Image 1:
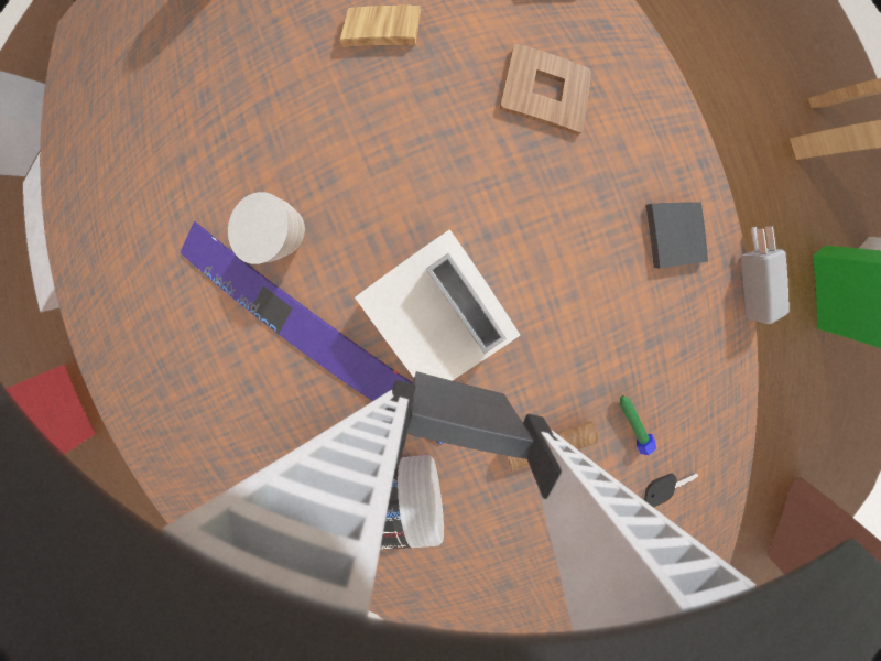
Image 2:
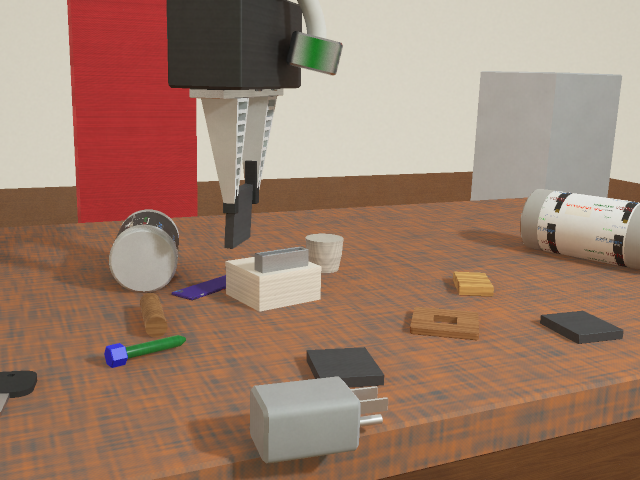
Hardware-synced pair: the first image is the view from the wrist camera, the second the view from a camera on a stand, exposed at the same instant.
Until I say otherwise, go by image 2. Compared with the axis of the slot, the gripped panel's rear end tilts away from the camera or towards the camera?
towards
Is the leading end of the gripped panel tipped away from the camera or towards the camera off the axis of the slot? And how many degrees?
away, 2°
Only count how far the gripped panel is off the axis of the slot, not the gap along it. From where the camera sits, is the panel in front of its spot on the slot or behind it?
behind
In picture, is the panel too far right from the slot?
No
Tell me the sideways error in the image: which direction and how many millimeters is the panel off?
Left, 33.3 mm
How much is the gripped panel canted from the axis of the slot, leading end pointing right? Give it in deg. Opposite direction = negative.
-3
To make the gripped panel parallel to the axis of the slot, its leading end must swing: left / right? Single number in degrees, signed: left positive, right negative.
-3
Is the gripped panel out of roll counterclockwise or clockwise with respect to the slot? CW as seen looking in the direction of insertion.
counterclockwise
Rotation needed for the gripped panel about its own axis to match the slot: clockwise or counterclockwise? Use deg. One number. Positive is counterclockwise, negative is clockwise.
-39
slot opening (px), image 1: (467, 304)
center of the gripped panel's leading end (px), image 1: (458, 390)
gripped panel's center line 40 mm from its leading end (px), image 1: (471, 435)
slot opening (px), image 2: (282, 251)
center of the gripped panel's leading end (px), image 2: (237, 242)
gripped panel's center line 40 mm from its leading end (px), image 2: (240, 190)
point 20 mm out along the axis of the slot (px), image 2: (282, 225)
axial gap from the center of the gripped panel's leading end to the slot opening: 5.1 mm
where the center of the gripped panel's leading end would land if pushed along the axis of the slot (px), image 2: (237, 249)
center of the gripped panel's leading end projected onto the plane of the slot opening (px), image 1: (457, 385)
